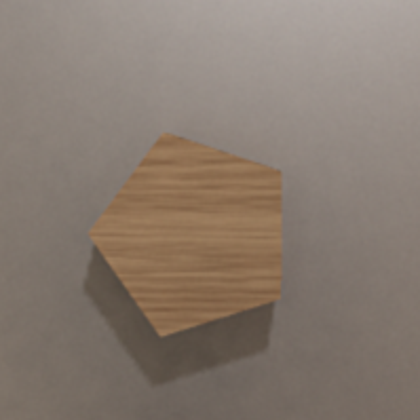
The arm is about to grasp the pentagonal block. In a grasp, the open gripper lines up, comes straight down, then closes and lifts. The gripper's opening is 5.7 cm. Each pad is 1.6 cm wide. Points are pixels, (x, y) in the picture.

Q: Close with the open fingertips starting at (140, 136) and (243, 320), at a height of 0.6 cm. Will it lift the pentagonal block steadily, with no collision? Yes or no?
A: Yes
